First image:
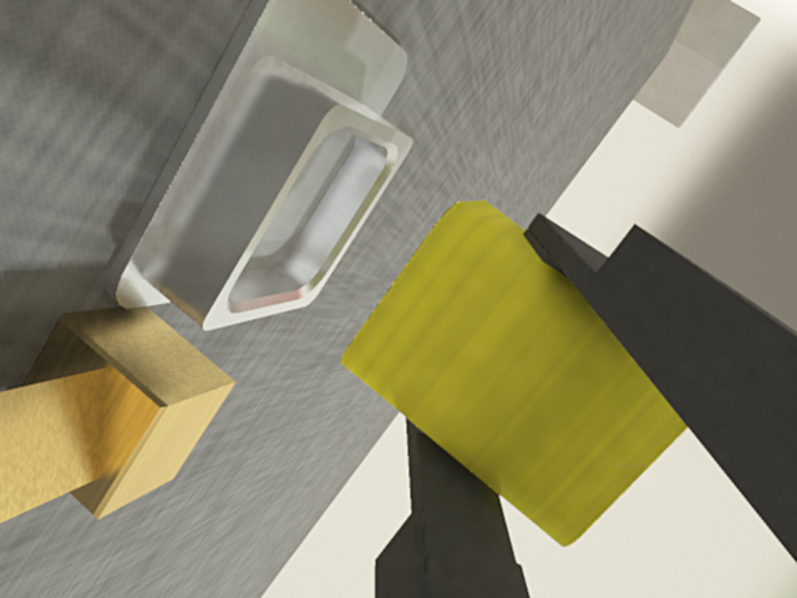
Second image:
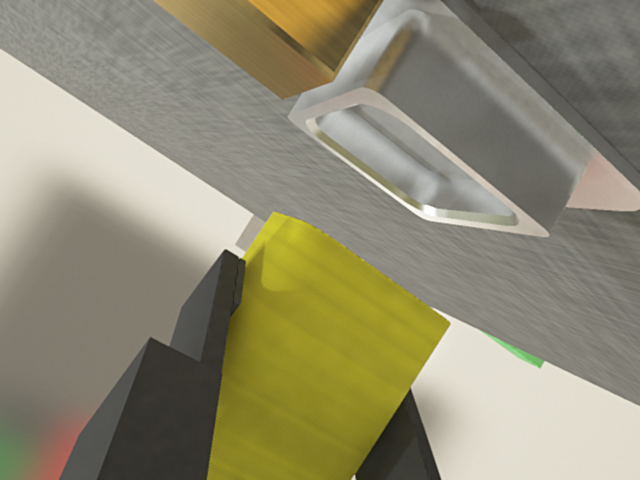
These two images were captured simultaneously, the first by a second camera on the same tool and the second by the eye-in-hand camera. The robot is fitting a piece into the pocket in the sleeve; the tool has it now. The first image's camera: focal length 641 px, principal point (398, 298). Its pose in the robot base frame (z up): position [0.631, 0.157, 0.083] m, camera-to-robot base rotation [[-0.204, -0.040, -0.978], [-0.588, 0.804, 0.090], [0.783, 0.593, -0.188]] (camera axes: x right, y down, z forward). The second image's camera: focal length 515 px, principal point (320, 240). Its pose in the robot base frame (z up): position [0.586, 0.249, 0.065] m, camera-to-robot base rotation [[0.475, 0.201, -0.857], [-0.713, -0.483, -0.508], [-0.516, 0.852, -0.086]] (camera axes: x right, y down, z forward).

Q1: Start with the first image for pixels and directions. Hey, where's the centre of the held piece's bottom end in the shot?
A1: (417, 276)
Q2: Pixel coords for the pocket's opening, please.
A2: (320, 224)
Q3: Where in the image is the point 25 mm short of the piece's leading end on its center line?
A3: (493, 336)
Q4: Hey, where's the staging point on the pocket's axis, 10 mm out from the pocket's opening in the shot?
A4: (349, 246)
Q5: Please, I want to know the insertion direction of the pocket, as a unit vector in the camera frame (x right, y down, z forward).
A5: [-0.78, -0.59, 0.19]
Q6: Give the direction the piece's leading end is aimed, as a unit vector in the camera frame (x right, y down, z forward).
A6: [-0.77, -0.62, 0.14]
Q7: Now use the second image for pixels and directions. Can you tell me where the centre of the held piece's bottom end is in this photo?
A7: (355, 263)
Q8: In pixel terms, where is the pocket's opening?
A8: (403, 170)
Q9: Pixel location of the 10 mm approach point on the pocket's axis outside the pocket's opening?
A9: (385, 200)
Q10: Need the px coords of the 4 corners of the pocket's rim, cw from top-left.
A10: (304, 125), (376, 104), (525, 224), (420, 212)
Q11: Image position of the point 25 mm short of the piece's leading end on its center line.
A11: (306, 337)
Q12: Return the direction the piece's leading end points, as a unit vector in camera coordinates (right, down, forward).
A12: [0.56, -0.83, 0.06]
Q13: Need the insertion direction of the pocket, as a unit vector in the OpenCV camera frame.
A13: [0.52, -0.85, 0.09]
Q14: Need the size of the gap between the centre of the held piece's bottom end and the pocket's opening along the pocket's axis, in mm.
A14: 29
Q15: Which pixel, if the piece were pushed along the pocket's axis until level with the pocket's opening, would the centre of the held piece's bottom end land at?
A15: (406, 177)
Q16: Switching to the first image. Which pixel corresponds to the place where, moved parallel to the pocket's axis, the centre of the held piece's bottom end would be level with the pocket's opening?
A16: (332, 213)
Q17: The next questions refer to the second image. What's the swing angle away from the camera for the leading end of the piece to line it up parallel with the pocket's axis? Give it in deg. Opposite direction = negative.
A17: 1
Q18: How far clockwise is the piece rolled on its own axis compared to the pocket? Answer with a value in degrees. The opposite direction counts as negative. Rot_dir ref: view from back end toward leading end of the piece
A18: -2
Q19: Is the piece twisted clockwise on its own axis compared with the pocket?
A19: No
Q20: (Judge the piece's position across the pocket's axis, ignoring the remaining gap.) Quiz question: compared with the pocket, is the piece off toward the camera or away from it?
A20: Away from it
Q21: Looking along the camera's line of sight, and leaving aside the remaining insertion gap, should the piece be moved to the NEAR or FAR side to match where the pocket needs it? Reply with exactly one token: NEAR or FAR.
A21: NEAR
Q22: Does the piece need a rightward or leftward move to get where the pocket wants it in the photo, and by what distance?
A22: Leftward, 2 mm
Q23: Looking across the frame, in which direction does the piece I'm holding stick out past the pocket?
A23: To the right.
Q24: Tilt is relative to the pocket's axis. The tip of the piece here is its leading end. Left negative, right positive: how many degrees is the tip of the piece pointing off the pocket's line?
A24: 3°
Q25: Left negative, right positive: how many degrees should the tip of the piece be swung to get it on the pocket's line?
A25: -3°
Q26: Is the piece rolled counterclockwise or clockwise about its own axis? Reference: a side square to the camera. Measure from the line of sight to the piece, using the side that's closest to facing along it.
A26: Clockwise
